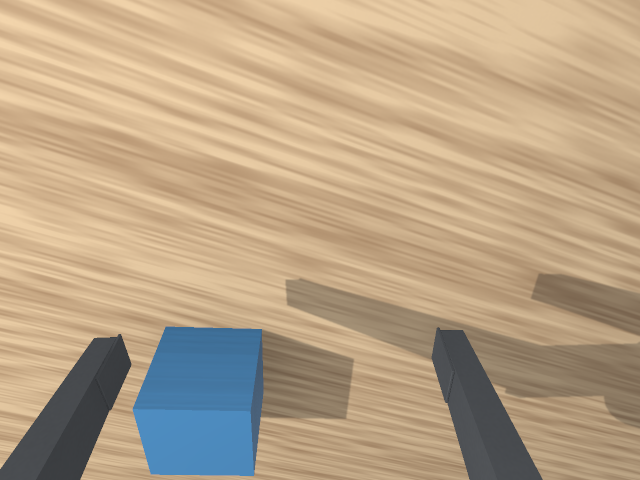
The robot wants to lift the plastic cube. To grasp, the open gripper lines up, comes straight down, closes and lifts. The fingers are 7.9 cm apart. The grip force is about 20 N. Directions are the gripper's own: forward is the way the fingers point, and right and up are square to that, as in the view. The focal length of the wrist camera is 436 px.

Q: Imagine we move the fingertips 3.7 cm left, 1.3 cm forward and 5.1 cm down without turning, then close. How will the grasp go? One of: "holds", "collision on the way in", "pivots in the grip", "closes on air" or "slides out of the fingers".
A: holds

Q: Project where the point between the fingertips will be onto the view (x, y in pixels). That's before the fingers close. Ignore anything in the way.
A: (185, 426)

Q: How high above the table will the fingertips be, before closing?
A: 3.3 cm
